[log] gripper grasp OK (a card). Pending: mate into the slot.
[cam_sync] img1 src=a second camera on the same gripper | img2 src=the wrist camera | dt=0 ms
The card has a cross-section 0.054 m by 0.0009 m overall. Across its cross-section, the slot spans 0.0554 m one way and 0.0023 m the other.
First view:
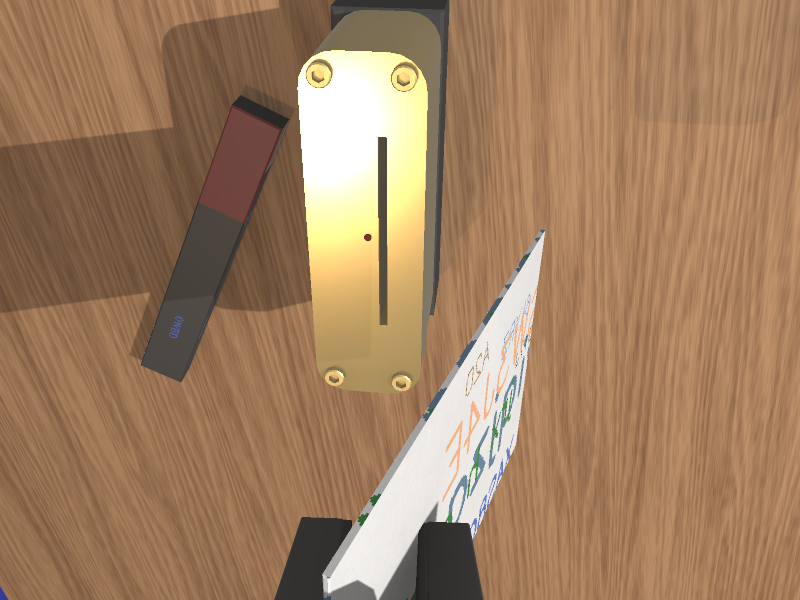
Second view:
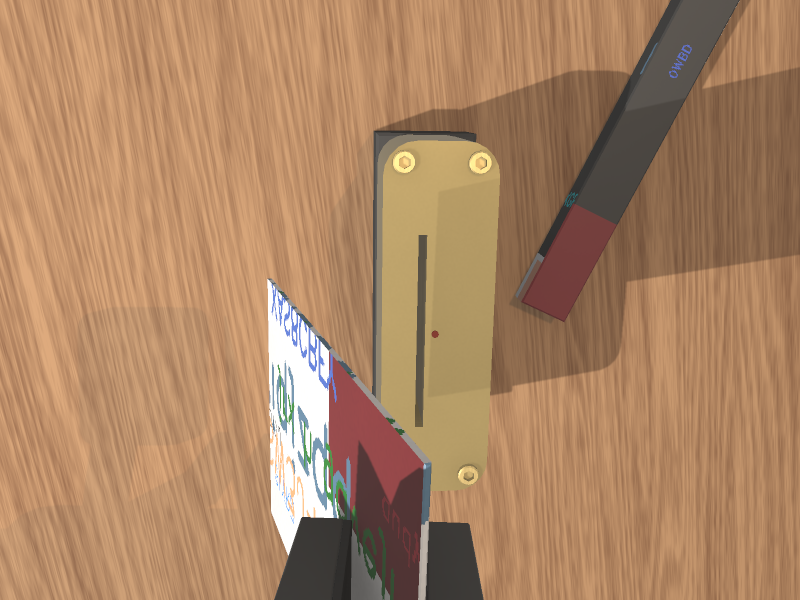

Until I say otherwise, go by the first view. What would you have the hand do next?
Swing the card's tail end 17° right, pivoting on its tip. Shift the card 36.4 mm left and 3.6 mm farther from the camera. Then guide it straight in.
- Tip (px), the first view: (527, 346)
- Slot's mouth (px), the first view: (382, 238)
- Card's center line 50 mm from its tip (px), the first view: (440, 514)
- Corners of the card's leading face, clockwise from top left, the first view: (539, 235), (544, 236), (516, 439), (512, 438)
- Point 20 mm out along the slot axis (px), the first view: (371, 276)
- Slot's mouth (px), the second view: (420, 334)
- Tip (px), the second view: (271, 399)
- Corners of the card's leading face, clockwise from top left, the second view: (267, 285), (271, 284), (274, 505), (270, 506)
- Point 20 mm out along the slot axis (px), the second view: (427, 357)
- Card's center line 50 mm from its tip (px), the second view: (333, 517)
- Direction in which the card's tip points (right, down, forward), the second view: [-0.35, -0.25, 0.90]
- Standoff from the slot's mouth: 45.2 mm
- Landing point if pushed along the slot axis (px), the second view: (288, 338)
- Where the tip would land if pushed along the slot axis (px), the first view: (523, 243)

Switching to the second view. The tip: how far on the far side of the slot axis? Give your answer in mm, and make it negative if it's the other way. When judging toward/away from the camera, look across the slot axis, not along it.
0.4

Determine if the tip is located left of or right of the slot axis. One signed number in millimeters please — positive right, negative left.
-36.5

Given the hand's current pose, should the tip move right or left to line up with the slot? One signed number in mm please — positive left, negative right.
-36.5
